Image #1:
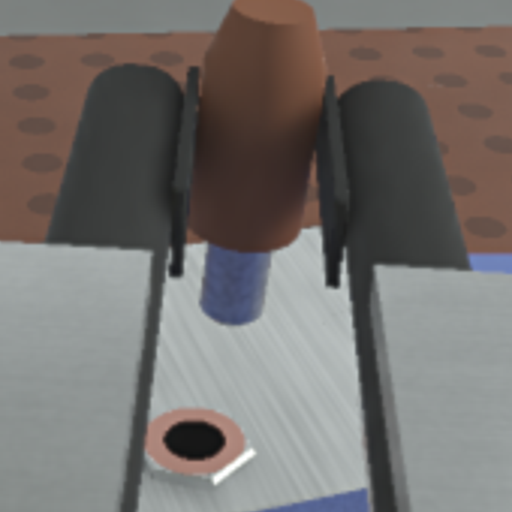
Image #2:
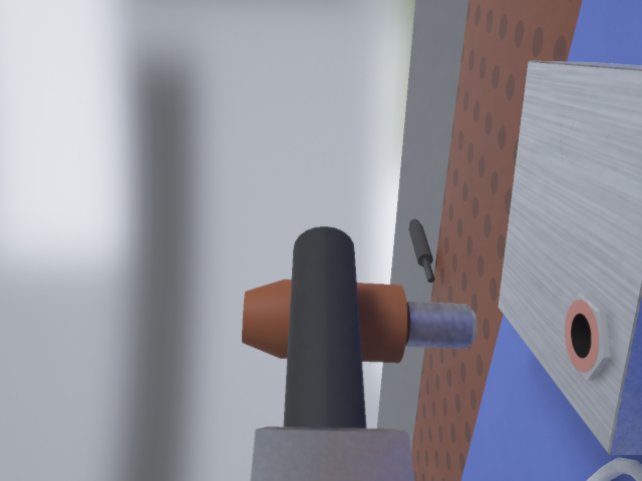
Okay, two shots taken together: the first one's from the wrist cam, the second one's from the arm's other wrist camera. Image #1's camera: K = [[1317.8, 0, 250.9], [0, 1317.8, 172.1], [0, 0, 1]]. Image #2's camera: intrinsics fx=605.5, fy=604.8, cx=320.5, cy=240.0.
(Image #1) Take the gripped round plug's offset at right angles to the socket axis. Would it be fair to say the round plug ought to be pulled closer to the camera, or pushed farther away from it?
pushed

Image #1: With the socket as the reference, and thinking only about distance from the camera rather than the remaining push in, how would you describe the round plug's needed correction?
Further from the camera

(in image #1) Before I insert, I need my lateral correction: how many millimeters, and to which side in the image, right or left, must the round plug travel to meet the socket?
3.6 mm, left

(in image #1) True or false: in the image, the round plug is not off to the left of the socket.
True

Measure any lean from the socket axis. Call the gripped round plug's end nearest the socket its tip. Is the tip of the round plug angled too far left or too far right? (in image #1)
Too far left

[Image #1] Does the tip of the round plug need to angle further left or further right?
Further right
